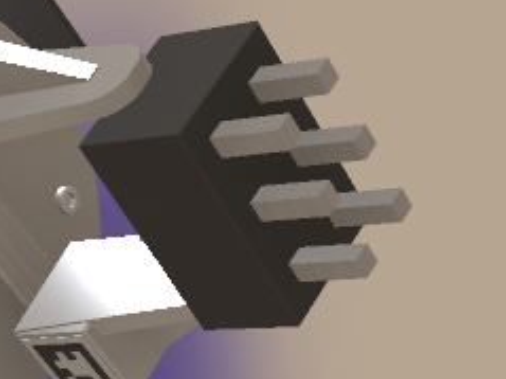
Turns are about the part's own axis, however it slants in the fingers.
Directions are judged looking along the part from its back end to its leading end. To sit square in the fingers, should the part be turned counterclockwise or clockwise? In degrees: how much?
clockwise, 2.6°

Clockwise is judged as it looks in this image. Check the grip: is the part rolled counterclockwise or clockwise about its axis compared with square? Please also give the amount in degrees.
clockwise, 2.6°
